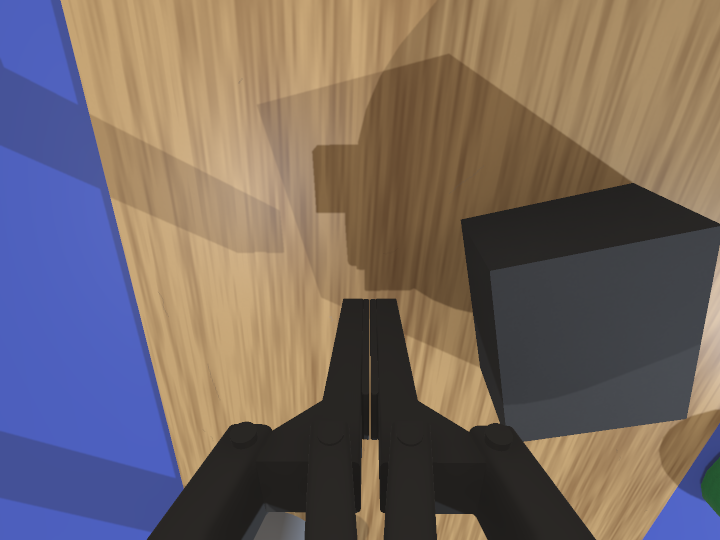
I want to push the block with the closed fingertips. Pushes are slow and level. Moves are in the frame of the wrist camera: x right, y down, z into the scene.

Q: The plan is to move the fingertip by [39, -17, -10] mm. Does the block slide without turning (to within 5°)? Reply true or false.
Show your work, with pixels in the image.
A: The push goes from [369, 319] to [518, 258].
In the image, it goes mostly right.
The center of mass is at [569, 315]. Projected to the push's height, it's at [574, 322].
The push's line passes above the center of mass.
Pushing right, above the center of mass, turns it clockwise.
Answer: false

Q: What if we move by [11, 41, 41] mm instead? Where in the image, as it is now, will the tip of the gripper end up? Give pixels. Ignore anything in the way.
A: [396, 411]
